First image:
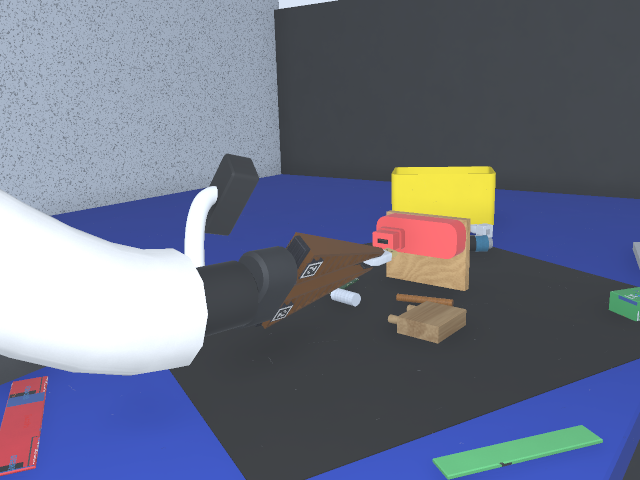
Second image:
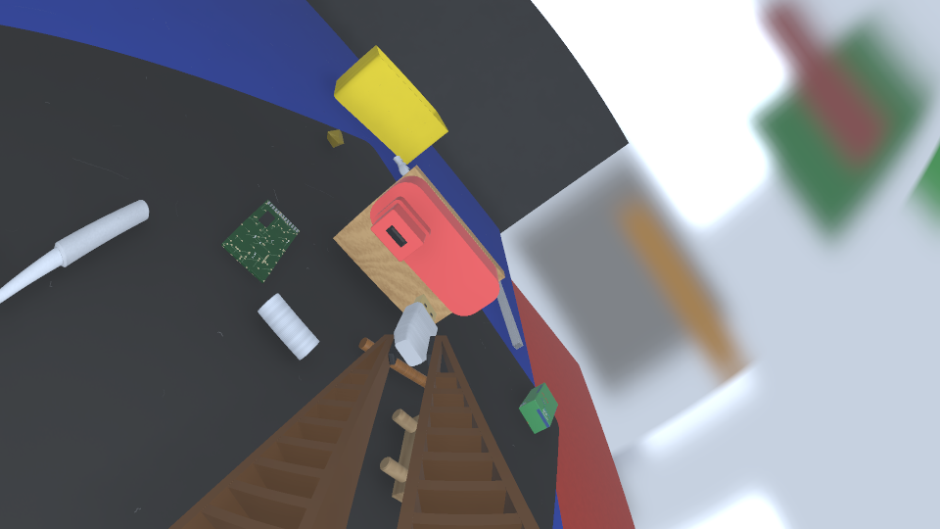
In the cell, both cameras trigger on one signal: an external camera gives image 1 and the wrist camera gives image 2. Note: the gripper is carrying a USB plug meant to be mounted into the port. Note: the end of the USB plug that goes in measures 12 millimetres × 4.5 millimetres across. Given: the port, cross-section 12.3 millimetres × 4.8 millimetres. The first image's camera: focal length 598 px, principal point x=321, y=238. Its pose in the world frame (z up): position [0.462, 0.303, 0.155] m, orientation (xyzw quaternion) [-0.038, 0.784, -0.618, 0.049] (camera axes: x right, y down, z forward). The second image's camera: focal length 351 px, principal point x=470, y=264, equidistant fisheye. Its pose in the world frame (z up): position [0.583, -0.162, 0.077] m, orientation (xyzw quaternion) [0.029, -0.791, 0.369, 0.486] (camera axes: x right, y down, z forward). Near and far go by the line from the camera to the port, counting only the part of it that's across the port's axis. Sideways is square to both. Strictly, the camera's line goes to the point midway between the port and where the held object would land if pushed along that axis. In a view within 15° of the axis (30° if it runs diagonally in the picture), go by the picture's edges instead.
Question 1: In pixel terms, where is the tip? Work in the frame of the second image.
x=426, y=305

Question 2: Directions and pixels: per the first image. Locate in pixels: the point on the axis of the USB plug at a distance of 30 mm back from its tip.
x=373, y=258

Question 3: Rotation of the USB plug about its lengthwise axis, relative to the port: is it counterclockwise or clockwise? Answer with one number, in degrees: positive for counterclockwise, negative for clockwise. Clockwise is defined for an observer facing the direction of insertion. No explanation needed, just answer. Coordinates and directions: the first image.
-10.1

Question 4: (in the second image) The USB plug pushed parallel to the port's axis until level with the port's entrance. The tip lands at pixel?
x=432, y=277

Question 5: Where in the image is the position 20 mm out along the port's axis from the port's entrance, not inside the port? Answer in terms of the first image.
x=371, y=245

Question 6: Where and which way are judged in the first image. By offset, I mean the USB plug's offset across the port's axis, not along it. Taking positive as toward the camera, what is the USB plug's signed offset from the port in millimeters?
+26.7 mm

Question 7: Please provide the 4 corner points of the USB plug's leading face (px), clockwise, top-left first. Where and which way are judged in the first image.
x=387, y=247, x=397, y=251, x=397, y=255, x=387, y=251

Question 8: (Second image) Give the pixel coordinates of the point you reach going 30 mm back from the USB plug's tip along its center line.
x=413, y=341

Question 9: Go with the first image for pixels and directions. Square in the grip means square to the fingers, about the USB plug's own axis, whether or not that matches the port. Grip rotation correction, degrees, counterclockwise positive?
-27.4°

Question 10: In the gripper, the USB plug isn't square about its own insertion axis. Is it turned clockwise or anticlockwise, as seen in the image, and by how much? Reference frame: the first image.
anticlockwise, 27.4°

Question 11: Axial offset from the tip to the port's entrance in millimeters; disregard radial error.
29.7 mm

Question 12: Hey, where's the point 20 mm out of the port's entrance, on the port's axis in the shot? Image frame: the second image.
x=388, y=251

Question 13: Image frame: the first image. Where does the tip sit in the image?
x=392, y=251

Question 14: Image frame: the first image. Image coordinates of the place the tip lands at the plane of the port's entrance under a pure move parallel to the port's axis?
x=408, y=245

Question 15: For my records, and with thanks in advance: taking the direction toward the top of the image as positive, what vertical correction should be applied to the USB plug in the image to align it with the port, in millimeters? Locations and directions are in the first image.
+13.1 mm

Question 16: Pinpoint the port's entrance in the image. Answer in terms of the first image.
x=382, y=241

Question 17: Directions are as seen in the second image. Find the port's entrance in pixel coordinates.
x=396, y=236

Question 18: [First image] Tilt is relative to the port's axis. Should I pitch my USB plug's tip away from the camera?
Yes.

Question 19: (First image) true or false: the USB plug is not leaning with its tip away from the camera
true

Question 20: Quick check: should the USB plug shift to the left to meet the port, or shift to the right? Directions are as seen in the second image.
It should shift to the left.

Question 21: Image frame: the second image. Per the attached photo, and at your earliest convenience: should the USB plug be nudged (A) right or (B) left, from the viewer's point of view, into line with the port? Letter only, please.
B
